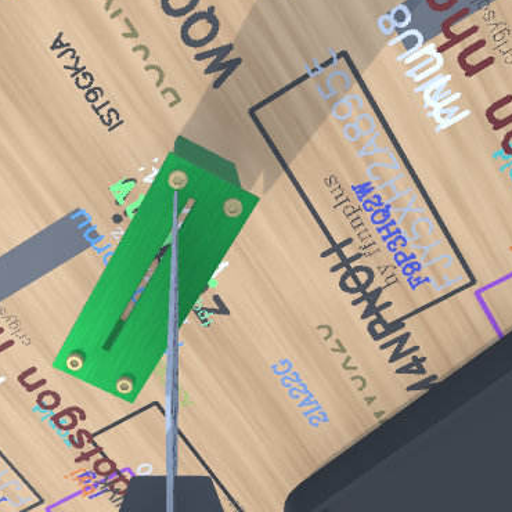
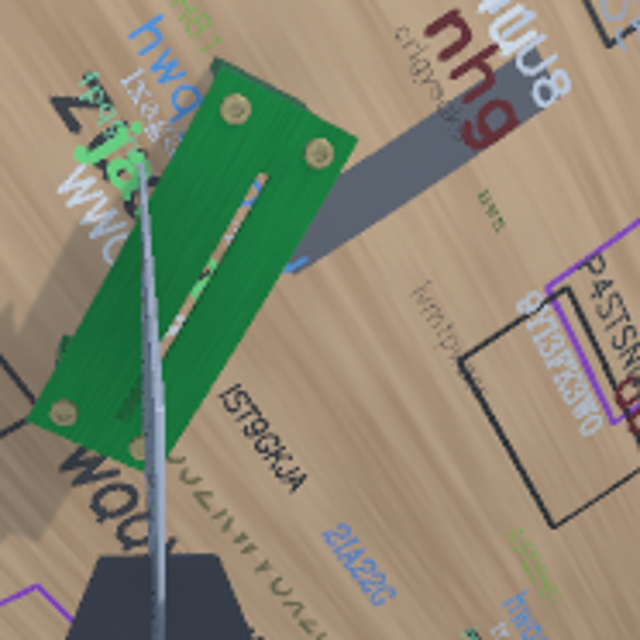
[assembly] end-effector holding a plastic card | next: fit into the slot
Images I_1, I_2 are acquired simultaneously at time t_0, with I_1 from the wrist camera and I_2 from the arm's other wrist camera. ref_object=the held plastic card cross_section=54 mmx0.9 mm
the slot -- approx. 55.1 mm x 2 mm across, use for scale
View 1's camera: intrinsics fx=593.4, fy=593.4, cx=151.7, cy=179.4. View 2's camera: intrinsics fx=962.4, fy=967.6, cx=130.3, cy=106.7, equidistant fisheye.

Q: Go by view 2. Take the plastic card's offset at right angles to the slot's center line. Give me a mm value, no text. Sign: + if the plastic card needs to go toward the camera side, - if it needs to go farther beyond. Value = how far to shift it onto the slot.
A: -1.0
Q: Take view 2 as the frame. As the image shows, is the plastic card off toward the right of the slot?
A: No
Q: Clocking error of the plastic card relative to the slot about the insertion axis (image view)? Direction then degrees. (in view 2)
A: CCW 29 deg
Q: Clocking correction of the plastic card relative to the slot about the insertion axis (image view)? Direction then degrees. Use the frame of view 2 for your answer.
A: CW 29 deg
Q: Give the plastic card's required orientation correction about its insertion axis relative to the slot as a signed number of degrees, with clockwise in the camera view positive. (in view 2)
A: 29°
